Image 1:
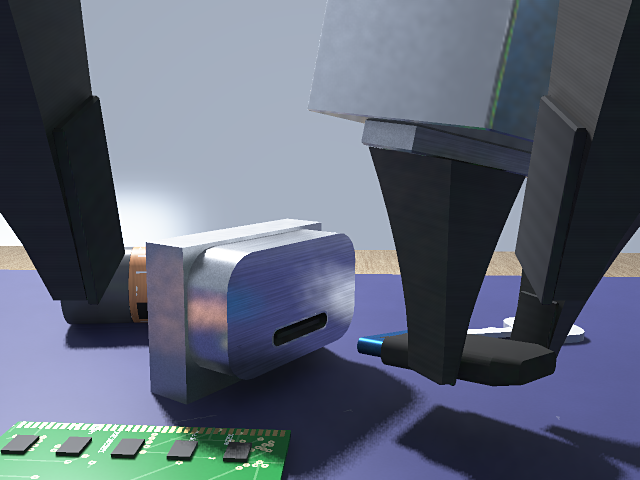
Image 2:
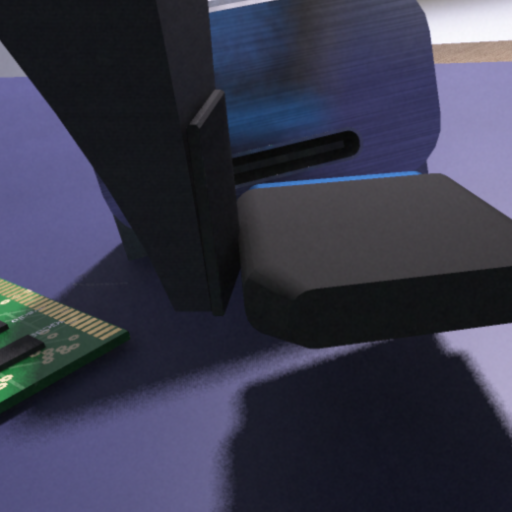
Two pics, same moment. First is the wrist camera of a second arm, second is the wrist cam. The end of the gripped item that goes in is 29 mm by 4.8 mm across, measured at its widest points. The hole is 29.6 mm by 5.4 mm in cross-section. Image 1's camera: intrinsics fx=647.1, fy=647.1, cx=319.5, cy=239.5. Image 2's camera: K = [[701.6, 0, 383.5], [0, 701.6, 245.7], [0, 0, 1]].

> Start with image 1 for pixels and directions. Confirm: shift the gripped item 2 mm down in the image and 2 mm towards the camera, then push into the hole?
Not yet. Swing the gripped item's back end 6° away from the camera, pivoting on its tip. Turn it 8° counterclockwise, as seen from its back end. Then make that move, and guide it straight in.
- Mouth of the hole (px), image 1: [301, 328]
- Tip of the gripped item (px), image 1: [384, 341]
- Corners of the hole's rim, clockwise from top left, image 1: [273, 331], [326, 311], [326, 325], [273, 347]
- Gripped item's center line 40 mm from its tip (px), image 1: [508, 362]
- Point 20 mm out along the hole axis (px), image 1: [352, 339]
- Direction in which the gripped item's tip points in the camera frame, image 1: [-0.76, -0.04, 0.65]
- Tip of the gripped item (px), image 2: [338, 192]
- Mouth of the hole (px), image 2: [289, 158]
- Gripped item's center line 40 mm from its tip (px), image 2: [399, 276]
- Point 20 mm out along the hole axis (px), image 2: [311, 184]
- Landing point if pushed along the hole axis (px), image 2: [298, 150]
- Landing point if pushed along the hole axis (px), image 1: [305, 323]
